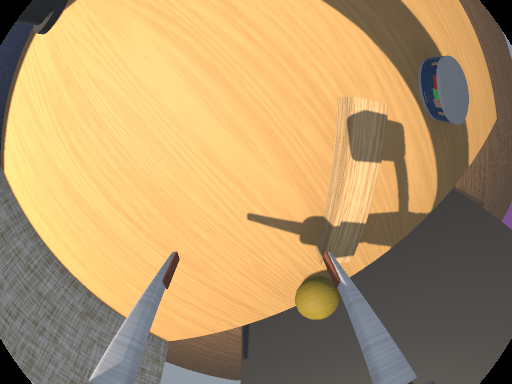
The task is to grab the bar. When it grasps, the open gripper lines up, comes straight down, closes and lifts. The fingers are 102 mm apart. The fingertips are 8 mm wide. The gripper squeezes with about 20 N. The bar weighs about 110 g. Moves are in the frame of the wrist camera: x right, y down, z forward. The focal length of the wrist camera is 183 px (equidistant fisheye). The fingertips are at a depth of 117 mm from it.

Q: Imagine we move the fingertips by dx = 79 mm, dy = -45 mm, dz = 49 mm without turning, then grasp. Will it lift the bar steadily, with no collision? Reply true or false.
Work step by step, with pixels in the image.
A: Open fingertips: (283, 190) and (374, 190)
Their height above the table: 13 mm
Way in: clear.
The fingers overlap it by 14 mm from their tips.
Width at the pads: 39 mm
Once gripped, the pads press on it head-on.
Weight: about 110 g
Center of mass: (351, 190), 0 mm horizontally from the middle of where it's gripped
The pads can hold that.
Answer: true
